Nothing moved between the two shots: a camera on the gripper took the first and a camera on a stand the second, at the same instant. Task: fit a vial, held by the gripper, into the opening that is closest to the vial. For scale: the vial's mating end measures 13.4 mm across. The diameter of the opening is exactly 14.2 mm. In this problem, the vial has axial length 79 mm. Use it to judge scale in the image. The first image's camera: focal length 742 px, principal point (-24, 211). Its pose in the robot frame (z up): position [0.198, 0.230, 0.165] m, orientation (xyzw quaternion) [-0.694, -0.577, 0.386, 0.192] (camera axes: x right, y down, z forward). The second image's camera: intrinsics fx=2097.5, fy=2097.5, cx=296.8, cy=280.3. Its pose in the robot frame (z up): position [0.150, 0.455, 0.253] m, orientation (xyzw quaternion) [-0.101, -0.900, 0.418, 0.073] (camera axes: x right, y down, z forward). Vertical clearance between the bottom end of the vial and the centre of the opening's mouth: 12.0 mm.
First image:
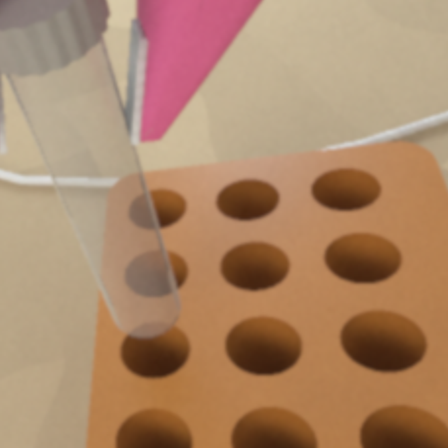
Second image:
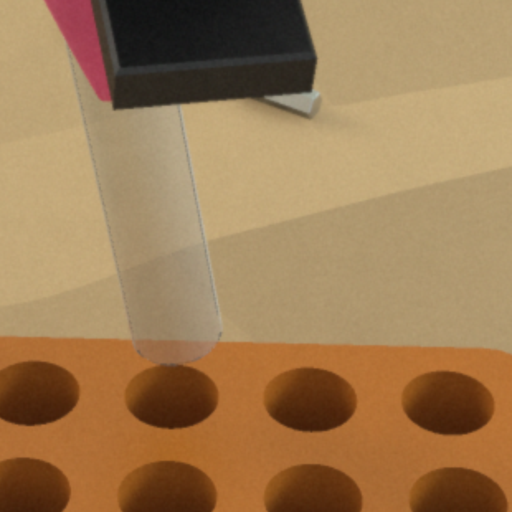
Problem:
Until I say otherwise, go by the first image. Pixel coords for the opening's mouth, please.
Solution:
(154, 349)

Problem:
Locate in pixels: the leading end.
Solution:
(146, 309)

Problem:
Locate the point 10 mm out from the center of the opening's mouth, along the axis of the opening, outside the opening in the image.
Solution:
(146, 319)

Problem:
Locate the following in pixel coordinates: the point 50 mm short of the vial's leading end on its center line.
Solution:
(85, 141)

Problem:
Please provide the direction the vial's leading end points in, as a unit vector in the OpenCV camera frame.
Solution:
[0.35, 0.59, 0.73]

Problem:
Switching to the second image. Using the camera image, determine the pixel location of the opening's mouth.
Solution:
(171, 396)

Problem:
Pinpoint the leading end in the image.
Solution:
(178, 338)

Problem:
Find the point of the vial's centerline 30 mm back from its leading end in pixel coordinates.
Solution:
(144, 174)

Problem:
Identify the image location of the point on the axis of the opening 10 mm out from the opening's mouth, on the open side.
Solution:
(172, 346)

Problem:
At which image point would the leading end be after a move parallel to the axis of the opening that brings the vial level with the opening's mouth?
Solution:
(177, 397)

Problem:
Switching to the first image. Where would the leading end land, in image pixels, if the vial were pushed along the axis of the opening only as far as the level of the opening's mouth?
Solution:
(156, 345)

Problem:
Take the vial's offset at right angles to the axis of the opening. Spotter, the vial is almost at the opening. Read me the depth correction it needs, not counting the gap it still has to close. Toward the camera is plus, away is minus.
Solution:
+1 mm

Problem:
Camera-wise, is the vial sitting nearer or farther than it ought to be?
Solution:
farther

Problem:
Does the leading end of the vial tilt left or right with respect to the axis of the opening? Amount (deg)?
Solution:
Right, 3°

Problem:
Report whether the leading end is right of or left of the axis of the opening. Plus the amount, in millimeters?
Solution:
Right, 1 mm

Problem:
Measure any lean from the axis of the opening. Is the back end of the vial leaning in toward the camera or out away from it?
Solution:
toward

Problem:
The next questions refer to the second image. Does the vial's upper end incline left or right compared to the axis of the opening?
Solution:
Left

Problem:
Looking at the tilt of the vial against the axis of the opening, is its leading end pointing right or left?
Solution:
Right
